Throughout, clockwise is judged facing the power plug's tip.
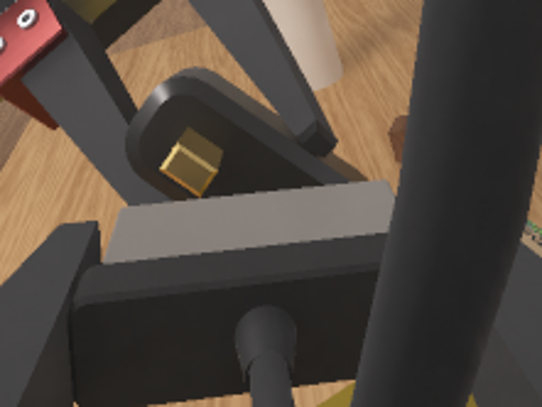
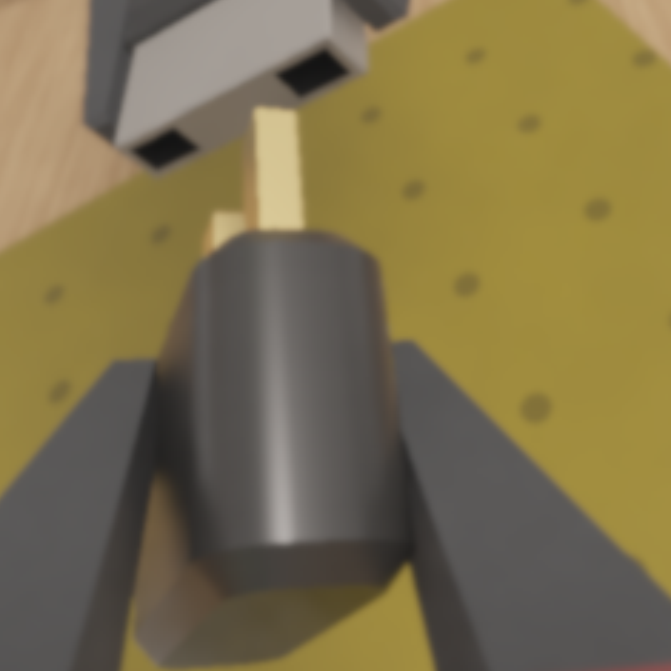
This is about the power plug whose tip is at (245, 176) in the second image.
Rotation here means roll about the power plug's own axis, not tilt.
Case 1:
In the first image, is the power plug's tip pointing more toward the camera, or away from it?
toward
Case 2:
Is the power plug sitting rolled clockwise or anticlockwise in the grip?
anticlockwise
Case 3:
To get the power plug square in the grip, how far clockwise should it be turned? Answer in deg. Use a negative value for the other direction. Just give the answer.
14
